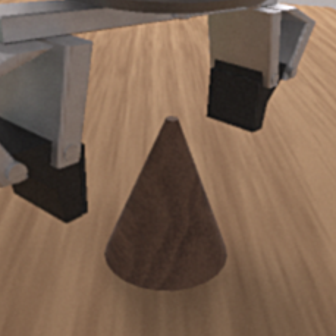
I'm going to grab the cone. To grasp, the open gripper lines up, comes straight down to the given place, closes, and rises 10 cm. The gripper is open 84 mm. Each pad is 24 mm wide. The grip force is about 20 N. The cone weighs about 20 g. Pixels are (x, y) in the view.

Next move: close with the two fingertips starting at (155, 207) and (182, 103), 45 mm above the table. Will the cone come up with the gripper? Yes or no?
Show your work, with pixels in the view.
Way in: clear.
The fingers overlap it by 9 mm from their tips.
Width at the pads: 10 mm
Once gripped, the pads press on it about 20° from head-on.
Weight: about 20 g
Center of mass: (168, 217), 0 mm horizontally from the middle of where it's gripped
The pads can hold that.
Answer: Yes
